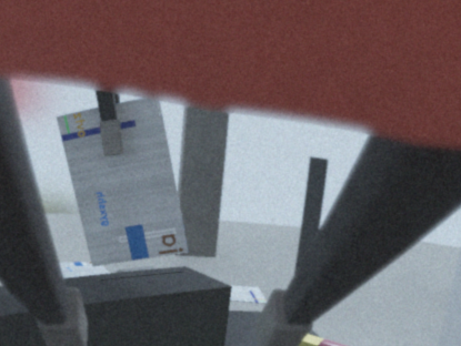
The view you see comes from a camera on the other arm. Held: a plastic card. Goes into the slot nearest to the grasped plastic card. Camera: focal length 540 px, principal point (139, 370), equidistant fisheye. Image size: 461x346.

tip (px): (139, 259)
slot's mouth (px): (144, 275)
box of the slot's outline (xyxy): [100, 271, 184, 280]
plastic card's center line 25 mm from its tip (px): (130, 216)
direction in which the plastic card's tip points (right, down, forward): [0.20, 0.86, 0.48]
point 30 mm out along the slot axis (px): (148, 223)
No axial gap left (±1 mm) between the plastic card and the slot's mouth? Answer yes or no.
no
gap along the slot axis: 10.3 mm
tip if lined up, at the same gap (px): (145, 257)
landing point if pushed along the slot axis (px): (138, 277)
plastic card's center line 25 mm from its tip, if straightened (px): (142, 214)
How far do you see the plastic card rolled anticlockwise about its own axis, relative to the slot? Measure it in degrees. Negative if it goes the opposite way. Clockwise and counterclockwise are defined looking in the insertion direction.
-38.4
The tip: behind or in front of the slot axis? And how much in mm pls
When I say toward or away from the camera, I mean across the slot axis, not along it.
Unclear from this view: somewhere between 9.0 mm in front and 2.0 mm behind. A closer look or another angle would help.
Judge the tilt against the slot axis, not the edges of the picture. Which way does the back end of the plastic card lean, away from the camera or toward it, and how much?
Toward the camera, 4.2 degrees.
